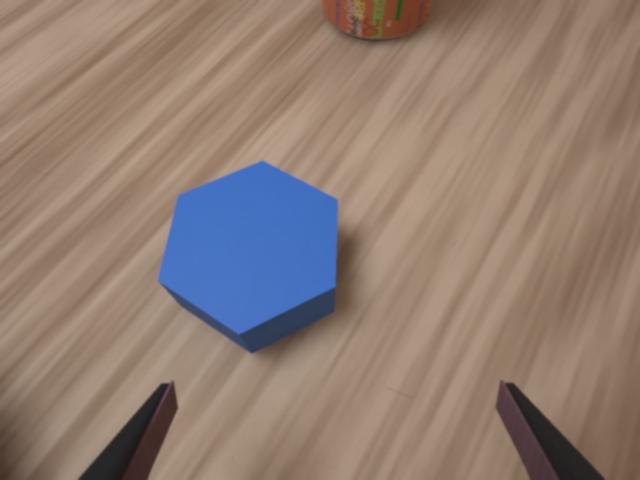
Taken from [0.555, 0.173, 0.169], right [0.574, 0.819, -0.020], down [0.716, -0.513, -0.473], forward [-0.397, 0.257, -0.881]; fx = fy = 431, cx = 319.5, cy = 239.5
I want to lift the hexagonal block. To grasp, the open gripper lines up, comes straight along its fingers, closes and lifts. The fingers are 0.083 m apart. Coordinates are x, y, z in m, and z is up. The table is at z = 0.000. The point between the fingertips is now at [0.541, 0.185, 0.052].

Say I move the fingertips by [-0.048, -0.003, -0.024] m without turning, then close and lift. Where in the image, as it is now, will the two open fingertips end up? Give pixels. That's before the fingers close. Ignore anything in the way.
[128, 293] and [365, 292]

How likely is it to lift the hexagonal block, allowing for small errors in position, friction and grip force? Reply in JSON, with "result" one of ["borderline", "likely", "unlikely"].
{"result": "unlikely"}

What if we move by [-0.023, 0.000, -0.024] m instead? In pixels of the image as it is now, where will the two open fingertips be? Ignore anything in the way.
[169, 347] and [421, 346]

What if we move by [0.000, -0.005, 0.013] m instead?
[138, 398] and [501, 398]
